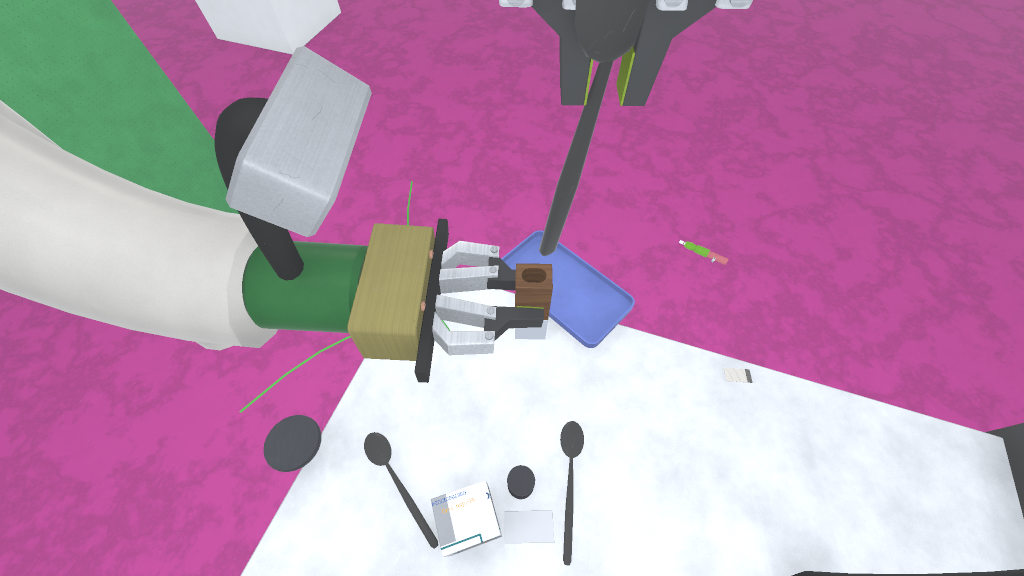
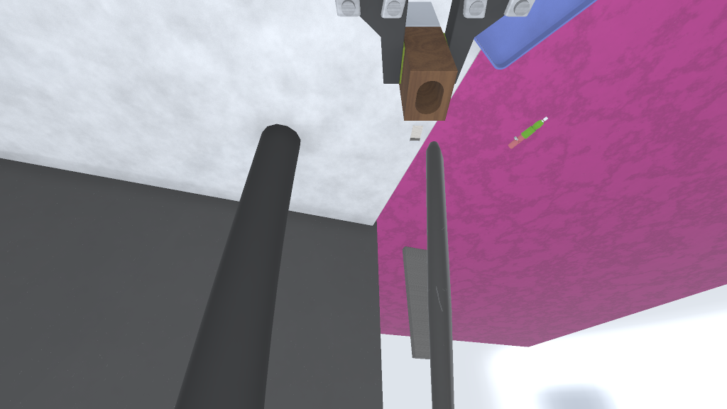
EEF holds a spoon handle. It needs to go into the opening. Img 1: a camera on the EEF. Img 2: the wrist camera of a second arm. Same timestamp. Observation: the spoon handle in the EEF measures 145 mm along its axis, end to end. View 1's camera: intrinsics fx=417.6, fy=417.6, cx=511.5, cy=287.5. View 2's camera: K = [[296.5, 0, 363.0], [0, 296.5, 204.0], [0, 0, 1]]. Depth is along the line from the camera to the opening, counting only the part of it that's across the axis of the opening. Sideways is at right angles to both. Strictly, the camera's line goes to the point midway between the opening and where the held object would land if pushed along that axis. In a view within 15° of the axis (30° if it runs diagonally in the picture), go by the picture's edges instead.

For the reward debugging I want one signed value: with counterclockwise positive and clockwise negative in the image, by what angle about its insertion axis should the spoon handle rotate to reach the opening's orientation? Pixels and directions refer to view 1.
-23°
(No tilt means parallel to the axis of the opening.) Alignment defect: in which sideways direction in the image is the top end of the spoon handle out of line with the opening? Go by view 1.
Right
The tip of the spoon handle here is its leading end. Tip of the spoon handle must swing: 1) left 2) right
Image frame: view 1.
2
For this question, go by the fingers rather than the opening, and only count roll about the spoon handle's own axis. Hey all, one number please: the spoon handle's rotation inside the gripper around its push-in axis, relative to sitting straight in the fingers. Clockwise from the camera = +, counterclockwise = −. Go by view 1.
-23°
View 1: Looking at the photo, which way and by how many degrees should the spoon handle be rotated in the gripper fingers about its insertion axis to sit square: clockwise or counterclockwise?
clockwise, 23°
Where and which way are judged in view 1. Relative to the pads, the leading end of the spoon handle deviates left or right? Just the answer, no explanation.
Left
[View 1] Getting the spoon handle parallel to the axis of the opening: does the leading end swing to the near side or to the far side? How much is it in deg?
Near side, 6 deg
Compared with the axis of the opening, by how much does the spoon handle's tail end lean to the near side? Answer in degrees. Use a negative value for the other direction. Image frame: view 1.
+6
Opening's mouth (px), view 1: (534, 275)
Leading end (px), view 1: (546, 253)
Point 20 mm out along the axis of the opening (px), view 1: (535, 252)
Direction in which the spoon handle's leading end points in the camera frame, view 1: [-0.09, 0.43, 0.90]
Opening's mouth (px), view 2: (429, 98)
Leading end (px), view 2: (434, 146)
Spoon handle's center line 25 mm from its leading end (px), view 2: (436, 210)
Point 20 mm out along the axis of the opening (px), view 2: (437, 133)
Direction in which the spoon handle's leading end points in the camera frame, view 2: [0.10, -0.84, 0.54]
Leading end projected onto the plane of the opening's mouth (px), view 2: (426, 110)
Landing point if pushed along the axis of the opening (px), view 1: (543, 275)
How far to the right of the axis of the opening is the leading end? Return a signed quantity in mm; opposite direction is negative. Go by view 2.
-2
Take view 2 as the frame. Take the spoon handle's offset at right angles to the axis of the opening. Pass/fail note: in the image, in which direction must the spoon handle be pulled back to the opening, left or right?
Right
